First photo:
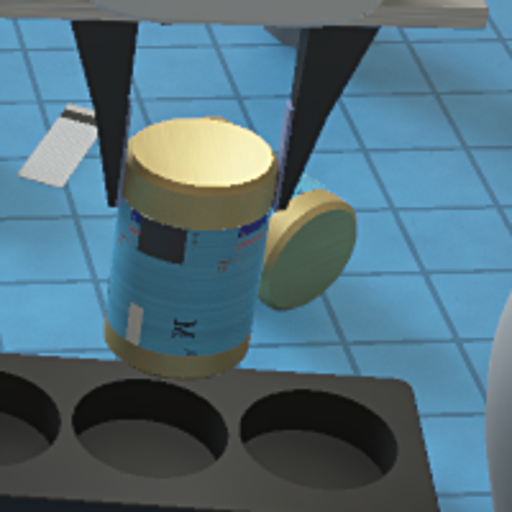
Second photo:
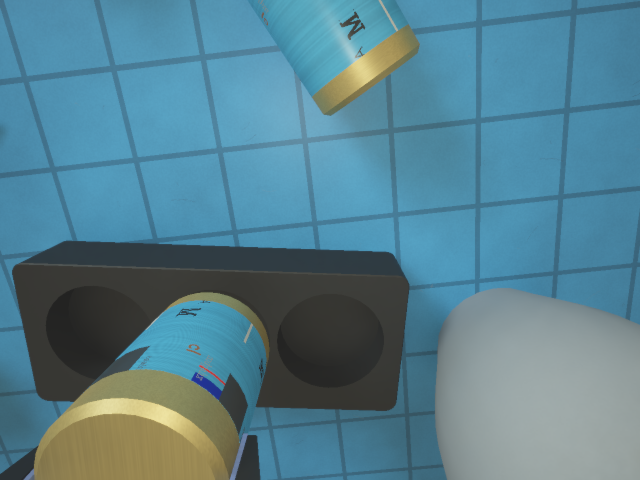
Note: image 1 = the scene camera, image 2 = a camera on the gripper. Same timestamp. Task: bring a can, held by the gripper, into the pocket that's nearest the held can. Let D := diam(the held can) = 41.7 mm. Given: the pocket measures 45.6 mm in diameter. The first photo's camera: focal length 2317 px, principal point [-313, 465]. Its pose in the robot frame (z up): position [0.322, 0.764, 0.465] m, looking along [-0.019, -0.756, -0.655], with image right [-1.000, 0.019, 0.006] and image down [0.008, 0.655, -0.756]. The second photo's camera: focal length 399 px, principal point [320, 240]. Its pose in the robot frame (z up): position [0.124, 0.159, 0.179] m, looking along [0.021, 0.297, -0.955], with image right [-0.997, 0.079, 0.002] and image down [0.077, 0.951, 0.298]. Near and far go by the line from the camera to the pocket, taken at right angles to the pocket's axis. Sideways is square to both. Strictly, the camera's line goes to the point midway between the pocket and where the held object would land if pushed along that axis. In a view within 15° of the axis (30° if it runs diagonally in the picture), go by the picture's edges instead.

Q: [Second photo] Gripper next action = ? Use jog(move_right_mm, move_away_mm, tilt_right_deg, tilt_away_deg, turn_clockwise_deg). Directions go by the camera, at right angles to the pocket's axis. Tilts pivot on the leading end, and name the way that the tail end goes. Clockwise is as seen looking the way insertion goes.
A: jog(0.3, 12.5, 3, 3, 0)
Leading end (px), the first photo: [175, 343]
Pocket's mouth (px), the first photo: [149, 427]
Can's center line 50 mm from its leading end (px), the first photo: [196, 193]
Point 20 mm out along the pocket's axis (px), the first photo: [159, 373]
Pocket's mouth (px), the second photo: [216, 339]
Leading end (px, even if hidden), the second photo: [212, 344]
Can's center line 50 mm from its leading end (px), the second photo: [154, 446]
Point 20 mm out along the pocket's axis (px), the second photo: [203, 367]
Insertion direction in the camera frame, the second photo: [0.00, -0.30, 0.95]
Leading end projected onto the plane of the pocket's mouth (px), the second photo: [226, 314]
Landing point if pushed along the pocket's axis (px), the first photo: [164, 403]
